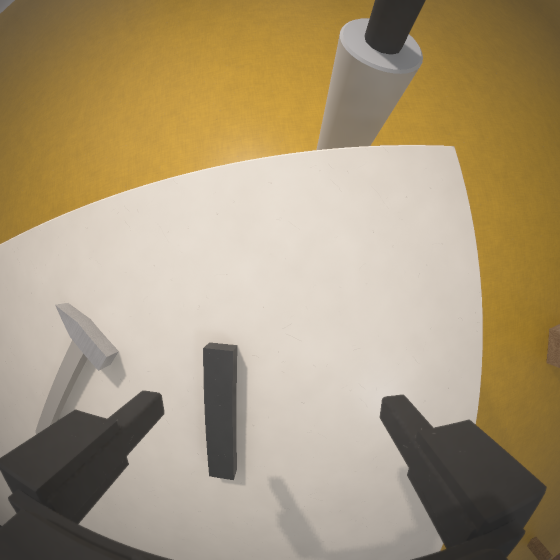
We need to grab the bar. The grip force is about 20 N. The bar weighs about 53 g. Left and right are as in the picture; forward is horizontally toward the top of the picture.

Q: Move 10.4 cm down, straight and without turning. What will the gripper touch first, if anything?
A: The bar

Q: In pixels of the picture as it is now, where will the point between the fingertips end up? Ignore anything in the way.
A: (279, 348)

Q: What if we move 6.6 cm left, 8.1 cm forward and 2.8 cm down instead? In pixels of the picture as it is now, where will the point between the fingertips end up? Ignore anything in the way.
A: (155, 239)

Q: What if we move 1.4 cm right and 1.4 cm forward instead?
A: (300, 383)

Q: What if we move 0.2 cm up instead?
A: (268, 413)

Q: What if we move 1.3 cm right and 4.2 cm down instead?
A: (296, 378)
